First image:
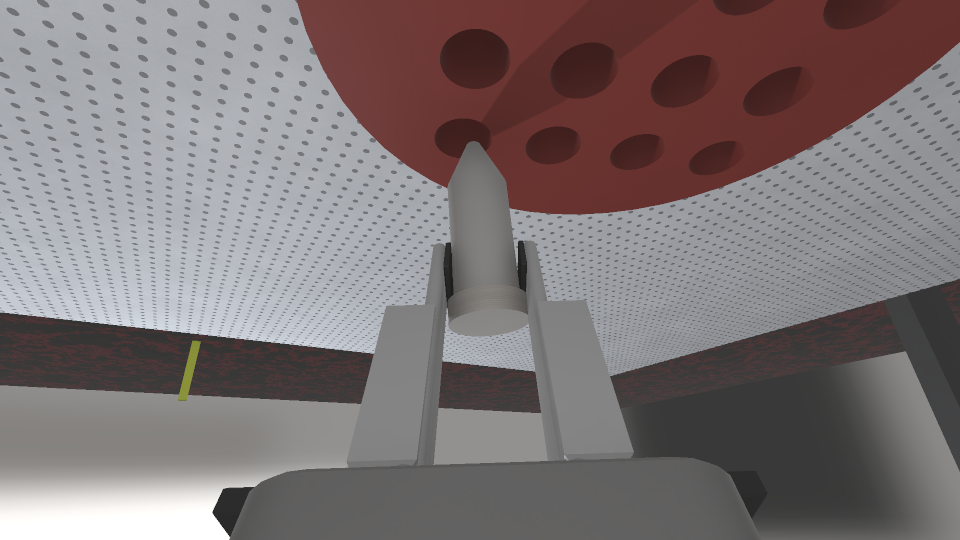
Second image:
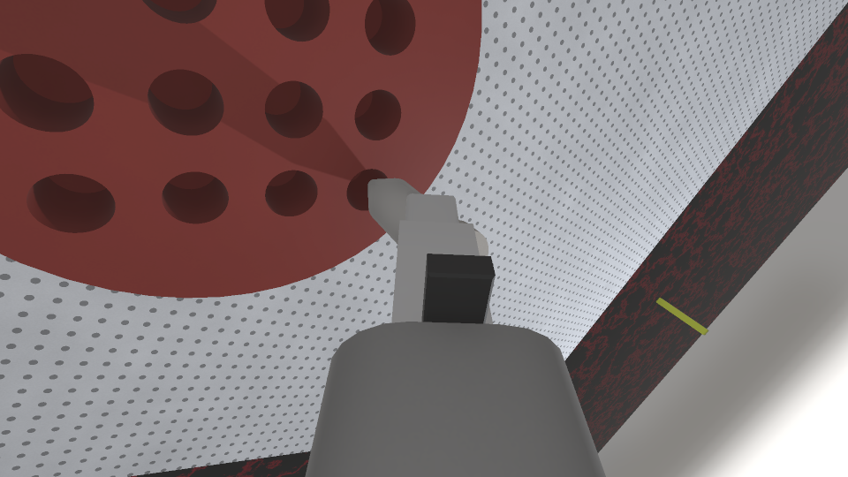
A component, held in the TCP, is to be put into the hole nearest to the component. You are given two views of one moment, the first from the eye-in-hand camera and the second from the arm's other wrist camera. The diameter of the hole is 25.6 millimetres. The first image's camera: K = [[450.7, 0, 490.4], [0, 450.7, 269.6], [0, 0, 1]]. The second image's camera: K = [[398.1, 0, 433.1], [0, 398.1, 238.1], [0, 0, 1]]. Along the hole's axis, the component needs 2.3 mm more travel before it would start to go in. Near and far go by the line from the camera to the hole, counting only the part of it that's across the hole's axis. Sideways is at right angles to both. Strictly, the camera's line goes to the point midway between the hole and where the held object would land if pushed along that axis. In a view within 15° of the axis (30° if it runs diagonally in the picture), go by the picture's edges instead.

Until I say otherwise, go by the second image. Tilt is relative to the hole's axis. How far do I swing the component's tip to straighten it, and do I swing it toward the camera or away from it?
2.1°, toward the camera

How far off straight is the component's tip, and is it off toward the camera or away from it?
2.1°, away from the camera

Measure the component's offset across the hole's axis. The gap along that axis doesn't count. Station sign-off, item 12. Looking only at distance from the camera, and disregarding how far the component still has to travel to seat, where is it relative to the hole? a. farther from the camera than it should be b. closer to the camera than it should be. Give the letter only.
b

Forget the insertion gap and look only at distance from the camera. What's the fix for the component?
Move it away from the camera.
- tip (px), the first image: (473, 146)
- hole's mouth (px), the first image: (463, 139)
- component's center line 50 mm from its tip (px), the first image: (482, 244)
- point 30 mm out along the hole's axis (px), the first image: (464, 195)
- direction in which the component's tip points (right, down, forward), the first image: [-0.09, -0.90, 0.43]
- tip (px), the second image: (373, 184)
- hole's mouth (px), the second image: (368, 190)
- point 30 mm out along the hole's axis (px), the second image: (392, 216)
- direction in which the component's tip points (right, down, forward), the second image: [-0.52, -0.47, 0.71]
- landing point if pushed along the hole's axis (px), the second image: (371, 182)
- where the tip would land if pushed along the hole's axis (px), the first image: (473, 142)

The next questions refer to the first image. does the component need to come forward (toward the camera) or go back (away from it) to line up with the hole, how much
forward, 1.7 mm

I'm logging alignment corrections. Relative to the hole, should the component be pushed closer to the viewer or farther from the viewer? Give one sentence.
It should be pushed closer to the viewer.
